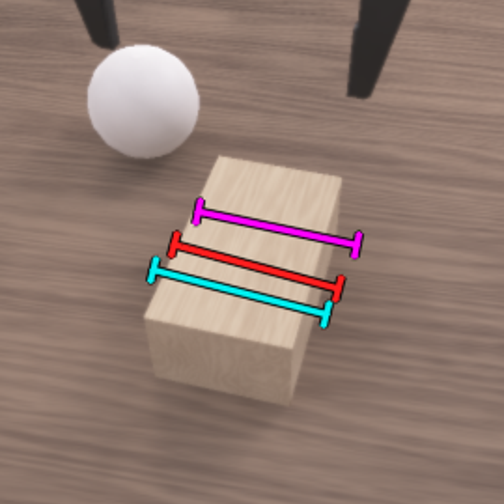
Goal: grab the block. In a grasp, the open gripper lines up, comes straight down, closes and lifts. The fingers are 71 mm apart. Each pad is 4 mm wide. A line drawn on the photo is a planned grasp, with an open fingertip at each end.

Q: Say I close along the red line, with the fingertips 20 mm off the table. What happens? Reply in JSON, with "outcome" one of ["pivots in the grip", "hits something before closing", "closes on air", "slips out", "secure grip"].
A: {"outcome": "secure grip"}
